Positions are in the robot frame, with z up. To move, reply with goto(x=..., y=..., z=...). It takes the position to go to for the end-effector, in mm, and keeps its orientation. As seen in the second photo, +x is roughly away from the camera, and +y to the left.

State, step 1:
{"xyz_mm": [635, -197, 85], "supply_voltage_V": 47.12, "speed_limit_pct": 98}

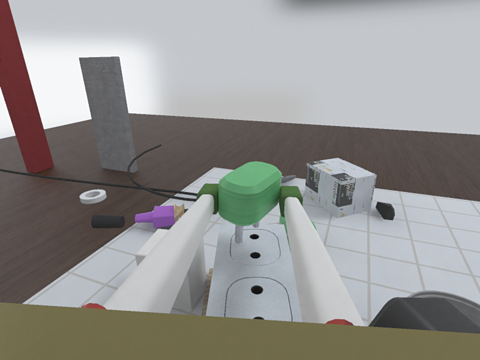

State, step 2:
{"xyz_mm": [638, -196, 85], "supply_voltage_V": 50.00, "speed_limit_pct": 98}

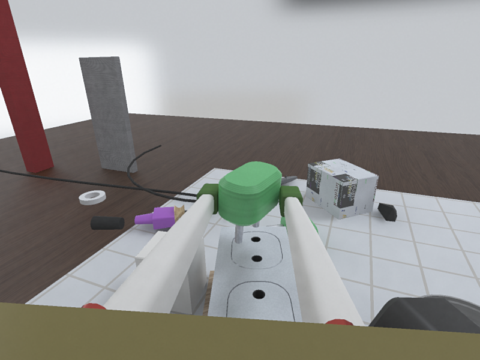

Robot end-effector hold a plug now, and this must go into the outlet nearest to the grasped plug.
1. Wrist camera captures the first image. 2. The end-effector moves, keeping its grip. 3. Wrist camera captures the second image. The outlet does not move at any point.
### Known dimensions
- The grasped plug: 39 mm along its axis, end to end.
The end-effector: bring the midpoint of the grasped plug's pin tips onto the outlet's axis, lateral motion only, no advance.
goto(x=639, y=-201, z=85)
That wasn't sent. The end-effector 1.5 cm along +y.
goto(x=638, y=-181, z=85)
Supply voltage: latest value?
50.00 V
